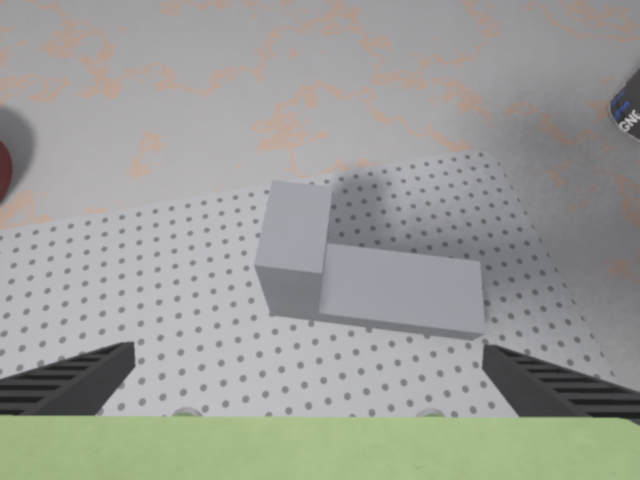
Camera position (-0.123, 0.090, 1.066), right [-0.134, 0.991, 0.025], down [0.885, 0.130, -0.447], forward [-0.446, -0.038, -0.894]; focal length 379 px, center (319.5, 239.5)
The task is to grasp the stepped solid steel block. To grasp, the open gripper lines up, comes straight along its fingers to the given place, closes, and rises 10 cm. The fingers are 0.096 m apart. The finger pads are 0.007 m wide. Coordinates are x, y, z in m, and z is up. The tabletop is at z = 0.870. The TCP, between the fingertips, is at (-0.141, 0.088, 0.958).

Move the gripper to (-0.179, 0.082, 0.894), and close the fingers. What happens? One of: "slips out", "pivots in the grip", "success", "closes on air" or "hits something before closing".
success

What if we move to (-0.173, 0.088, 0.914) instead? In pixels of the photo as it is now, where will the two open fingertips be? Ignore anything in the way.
(206, 295) and (435, 297)

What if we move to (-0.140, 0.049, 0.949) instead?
(19, 342) and (340, 345)
